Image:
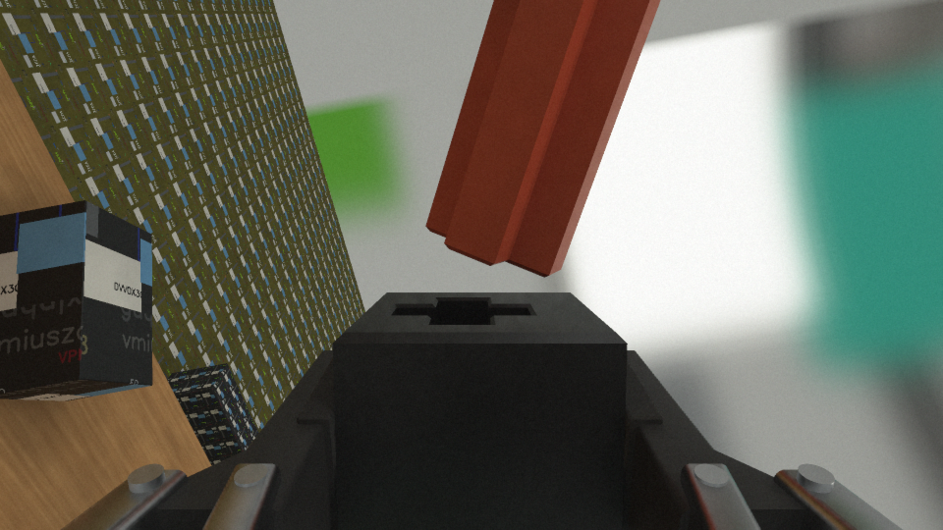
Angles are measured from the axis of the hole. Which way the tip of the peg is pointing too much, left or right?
It points too much to the left.
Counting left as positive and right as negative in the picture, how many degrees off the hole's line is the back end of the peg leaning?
-17.8°
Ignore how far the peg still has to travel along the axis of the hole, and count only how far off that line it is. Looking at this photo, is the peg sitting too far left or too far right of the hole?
It's sitting too far right.
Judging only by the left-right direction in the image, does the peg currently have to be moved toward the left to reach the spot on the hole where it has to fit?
Yes
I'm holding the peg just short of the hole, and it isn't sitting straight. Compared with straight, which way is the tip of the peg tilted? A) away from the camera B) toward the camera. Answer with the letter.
A
